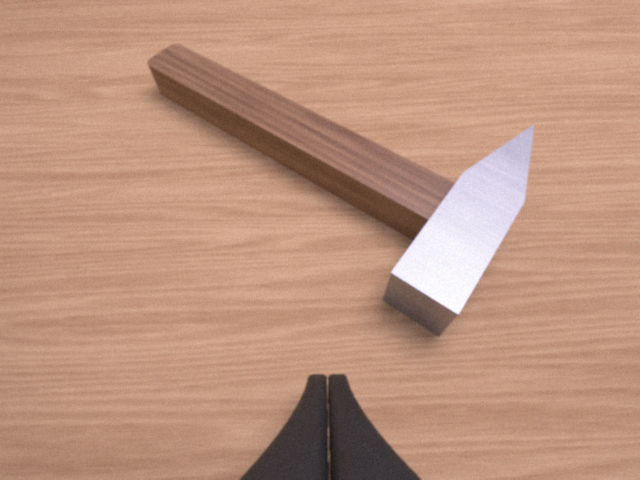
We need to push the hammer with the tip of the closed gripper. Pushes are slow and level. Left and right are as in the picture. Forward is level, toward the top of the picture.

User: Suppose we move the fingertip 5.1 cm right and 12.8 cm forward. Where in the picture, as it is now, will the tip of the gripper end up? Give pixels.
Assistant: [428, 107]

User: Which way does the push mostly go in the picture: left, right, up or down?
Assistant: up

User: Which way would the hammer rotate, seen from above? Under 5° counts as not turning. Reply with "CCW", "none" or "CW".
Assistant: CW

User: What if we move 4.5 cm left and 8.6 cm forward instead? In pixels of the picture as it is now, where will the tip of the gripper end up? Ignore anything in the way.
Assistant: [223, 176]

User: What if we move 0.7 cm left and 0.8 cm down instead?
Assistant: [307, 384]

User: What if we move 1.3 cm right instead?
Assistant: [368, 379]
